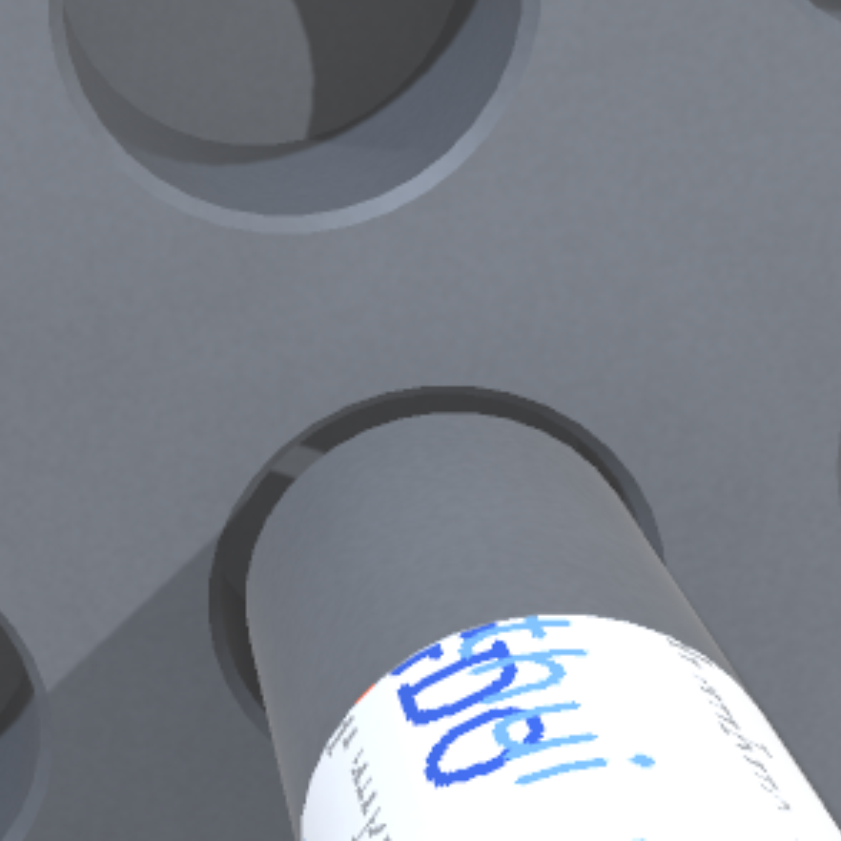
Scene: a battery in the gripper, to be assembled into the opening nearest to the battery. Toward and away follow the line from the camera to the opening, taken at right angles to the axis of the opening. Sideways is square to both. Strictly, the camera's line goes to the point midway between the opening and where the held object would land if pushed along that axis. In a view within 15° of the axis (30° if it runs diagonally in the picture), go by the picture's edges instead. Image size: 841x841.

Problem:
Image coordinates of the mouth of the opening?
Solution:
(436, 598)
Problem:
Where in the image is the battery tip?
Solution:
(442, 593)
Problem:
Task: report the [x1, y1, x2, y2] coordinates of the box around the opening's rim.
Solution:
[223, 400, 651, 786]
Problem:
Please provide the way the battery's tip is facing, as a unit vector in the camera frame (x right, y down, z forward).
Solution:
[0.02, -0.26, 0.96]
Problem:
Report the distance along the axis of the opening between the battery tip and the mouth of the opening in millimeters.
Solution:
1.7 mm
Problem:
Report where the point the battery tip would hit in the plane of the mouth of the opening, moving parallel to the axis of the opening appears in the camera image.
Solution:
(437, 581)
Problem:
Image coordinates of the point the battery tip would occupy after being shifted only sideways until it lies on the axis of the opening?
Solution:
(441, 610)
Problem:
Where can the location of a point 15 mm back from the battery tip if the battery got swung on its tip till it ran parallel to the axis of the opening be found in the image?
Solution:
(493, 712)
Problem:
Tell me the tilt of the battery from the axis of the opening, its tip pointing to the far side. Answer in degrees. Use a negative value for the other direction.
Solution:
0
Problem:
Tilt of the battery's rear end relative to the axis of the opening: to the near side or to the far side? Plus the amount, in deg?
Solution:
0 deg
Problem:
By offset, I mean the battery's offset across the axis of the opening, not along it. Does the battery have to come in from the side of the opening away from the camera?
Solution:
No
